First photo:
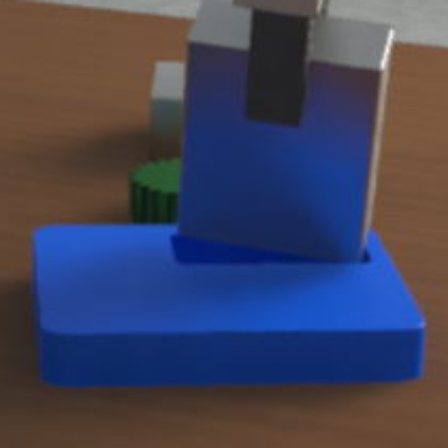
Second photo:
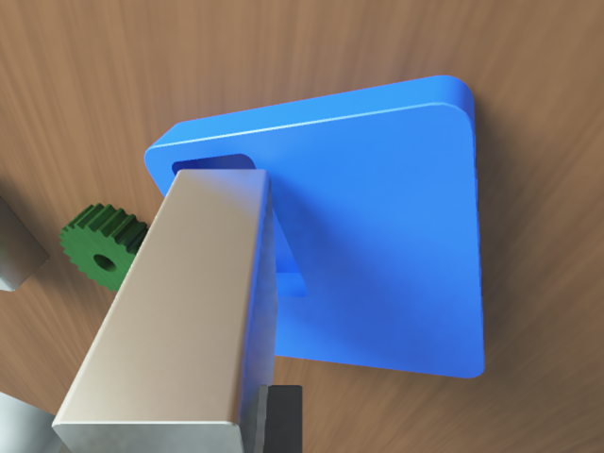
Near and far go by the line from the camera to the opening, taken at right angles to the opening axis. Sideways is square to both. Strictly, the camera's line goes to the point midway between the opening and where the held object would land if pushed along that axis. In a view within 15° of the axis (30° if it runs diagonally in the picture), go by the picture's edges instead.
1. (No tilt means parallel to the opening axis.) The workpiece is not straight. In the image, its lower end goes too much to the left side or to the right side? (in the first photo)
left
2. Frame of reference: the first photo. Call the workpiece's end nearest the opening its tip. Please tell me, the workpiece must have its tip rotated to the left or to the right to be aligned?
To the right.
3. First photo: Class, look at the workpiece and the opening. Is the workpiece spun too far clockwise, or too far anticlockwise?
clockwise
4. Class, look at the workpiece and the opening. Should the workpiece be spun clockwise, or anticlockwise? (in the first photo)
anticlockwise
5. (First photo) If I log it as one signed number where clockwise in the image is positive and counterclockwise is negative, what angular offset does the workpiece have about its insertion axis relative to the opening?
17°
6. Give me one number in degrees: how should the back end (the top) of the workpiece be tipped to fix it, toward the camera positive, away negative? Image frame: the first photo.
-18°
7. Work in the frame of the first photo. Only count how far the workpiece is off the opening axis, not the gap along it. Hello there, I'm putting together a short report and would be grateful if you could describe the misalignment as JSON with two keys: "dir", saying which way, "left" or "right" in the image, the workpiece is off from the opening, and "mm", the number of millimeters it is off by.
{"dir": "right", "mm": 1.3}
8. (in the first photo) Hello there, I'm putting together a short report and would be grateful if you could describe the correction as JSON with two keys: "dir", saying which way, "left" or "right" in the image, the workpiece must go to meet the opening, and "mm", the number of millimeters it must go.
{"dir": "left", "mm": 1.3}
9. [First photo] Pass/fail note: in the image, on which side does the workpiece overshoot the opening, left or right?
Right
